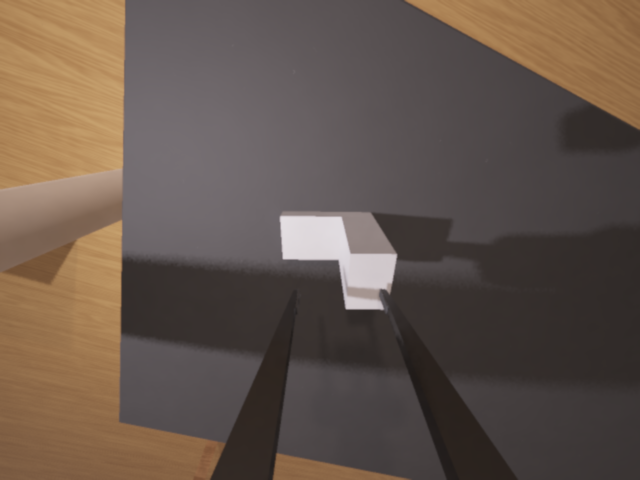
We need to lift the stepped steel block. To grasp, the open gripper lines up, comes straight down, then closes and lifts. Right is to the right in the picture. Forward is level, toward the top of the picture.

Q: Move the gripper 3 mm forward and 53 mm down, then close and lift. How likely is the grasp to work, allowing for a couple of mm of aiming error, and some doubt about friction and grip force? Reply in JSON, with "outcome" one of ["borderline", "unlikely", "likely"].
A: {"outcome": "unlikely"}
